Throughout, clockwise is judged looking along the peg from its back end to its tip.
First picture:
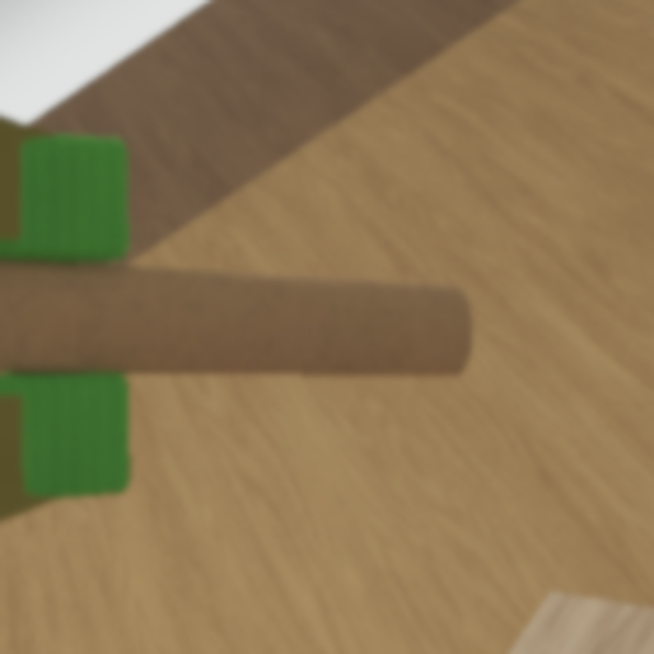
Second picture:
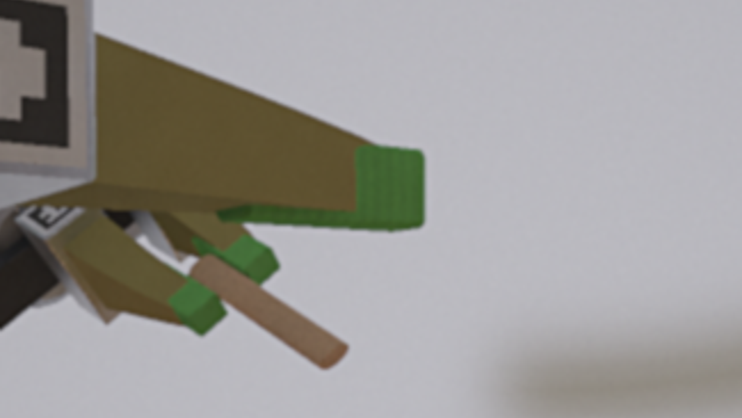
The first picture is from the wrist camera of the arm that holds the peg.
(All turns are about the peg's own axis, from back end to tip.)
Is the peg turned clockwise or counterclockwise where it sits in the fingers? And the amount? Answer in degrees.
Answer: counterclockwise, 3°
